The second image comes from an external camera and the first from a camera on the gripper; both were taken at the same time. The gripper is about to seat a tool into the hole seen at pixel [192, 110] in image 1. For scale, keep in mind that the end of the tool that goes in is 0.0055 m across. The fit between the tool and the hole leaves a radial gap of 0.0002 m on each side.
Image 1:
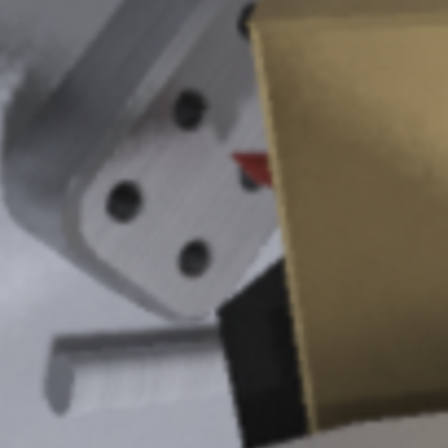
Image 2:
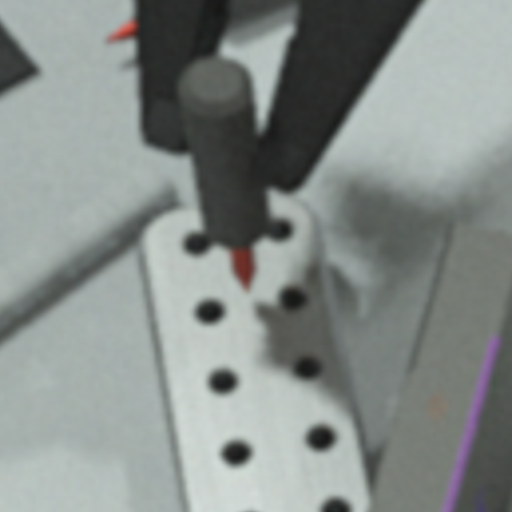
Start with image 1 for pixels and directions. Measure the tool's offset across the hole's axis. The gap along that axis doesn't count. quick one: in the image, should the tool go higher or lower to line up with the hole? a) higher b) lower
a
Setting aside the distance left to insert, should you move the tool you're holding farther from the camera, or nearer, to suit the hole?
Nearer
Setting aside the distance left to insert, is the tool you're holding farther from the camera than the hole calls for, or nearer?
Farther
